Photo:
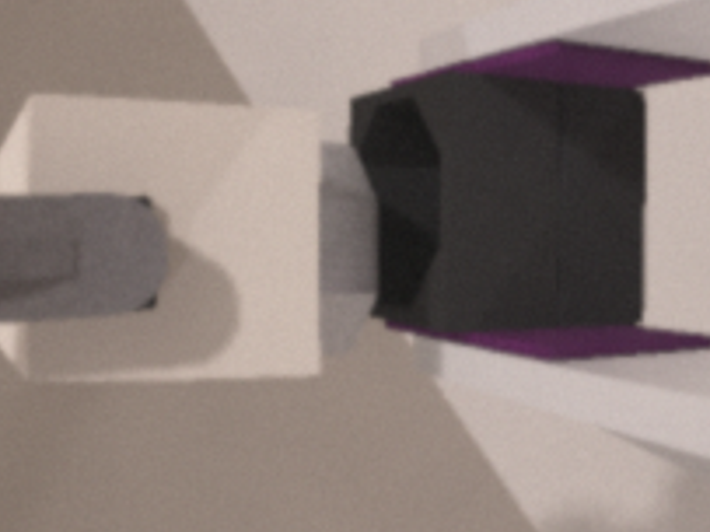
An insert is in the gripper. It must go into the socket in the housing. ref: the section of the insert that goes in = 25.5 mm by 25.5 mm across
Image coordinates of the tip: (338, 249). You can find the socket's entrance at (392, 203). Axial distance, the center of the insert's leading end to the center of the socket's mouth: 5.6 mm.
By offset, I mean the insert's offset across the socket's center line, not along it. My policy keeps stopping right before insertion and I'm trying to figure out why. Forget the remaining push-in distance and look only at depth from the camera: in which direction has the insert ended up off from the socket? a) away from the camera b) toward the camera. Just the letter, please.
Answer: a
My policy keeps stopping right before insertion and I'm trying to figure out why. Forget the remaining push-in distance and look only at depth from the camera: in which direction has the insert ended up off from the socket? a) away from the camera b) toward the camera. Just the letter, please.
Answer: a
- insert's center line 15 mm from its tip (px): (223, 248)
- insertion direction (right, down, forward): [0.90, 0.03, 0.44]
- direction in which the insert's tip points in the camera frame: [0.90, 0.03, 0.44]
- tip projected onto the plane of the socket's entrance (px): (379, 249)
